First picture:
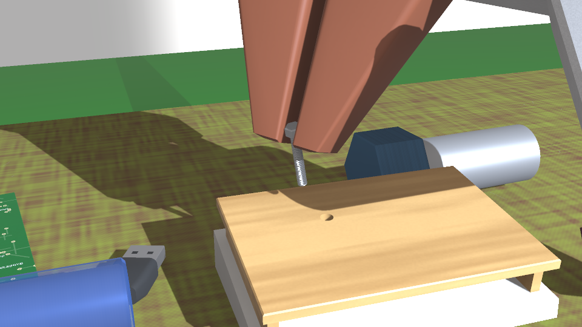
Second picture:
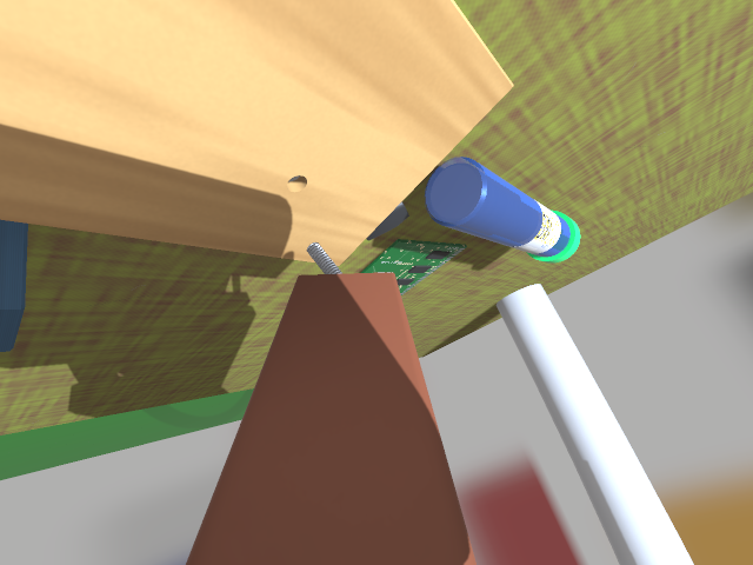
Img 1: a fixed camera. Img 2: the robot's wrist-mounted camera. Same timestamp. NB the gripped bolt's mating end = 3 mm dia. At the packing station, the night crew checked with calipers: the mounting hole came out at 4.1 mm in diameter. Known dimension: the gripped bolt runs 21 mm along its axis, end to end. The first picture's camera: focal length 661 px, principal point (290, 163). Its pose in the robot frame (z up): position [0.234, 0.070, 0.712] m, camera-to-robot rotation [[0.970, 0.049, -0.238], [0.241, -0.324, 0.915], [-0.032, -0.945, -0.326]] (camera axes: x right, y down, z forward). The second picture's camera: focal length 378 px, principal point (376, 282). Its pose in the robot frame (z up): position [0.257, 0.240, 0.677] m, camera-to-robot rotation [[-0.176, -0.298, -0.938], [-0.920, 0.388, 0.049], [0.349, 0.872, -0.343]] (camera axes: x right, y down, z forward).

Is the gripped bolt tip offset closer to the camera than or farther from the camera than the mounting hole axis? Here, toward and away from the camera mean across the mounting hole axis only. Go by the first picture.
Farther
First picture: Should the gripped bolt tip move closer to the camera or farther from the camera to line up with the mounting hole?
Closer
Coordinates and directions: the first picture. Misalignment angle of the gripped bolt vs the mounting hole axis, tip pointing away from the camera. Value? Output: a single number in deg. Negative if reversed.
9
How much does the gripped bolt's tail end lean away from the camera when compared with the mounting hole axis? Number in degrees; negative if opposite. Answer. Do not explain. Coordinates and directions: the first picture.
-9
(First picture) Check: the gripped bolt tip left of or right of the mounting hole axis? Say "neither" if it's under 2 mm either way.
Left
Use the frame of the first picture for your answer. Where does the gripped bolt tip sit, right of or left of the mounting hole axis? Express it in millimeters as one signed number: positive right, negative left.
-7.6
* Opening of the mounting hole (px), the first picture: (326, 217)
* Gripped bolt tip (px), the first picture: (302, 183)
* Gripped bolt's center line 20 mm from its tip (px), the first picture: (293, 128)
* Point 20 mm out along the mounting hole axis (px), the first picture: (329, 157)
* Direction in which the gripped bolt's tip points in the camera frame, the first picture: [0.13, 0.81, 0.57]
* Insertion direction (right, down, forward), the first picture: [-0.01, 0.89, 0.45]
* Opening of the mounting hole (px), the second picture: (297, 184)
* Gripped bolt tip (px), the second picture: (312, 246)
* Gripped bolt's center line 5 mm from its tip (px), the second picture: (326, 264)
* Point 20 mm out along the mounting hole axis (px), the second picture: (339, 265)
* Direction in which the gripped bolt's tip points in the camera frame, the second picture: [-0.61, -0.73, 0.31]
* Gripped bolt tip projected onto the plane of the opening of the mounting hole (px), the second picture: (297, 216)
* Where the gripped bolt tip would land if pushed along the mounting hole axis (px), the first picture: (302, 207)
